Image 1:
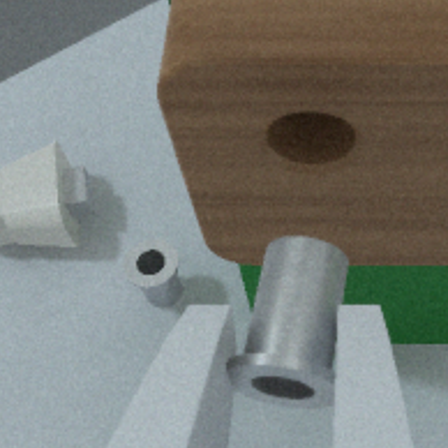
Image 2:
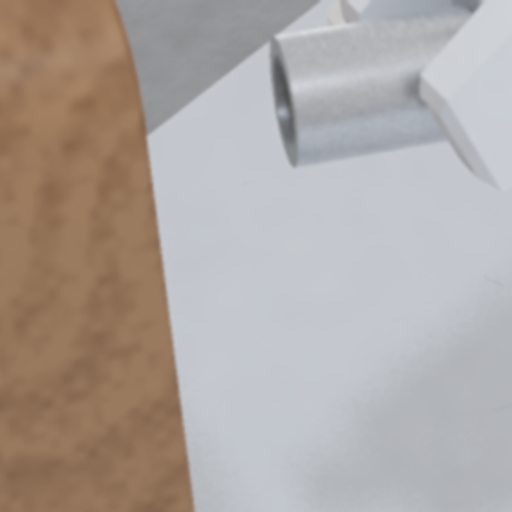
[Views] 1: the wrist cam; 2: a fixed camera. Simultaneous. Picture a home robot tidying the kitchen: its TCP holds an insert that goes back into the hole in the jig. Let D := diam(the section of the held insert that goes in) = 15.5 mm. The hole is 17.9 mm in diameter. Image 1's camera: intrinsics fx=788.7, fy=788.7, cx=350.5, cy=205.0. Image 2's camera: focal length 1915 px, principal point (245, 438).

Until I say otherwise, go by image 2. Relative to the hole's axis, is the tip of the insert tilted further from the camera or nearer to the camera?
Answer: further
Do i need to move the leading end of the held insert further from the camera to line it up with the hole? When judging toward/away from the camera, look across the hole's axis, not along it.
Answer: no
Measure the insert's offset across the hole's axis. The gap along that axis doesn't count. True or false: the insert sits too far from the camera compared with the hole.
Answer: True
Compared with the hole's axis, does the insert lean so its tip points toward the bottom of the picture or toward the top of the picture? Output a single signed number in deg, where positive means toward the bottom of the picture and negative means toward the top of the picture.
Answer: -3
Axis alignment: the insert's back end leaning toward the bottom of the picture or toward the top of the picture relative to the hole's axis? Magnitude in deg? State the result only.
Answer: 3° down
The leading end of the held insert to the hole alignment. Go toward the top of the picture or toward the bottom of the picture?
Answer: up
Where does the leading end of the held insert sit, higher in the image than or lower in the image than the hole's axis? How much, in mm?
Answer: 3.2 mm lower
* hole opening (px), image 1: (311, 144)
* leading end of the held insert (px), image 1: (307, 257)
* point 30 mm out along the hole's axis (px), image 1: (306, 281)
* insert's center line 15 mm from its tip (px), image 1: (293, 331)
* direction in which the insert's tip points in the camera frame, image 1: [0.14, -0.84, 0.52]
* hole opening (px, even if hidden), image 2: (90, 119)
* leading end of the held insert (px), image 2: (283, 102)
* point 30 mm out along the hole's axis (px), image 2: (334, 62)
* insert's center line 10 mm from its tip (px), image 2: (365, 88)
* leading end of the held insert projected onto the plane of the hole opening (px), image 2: (94, 147)
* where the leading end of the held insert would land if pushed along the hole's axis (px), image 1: (310, 155)
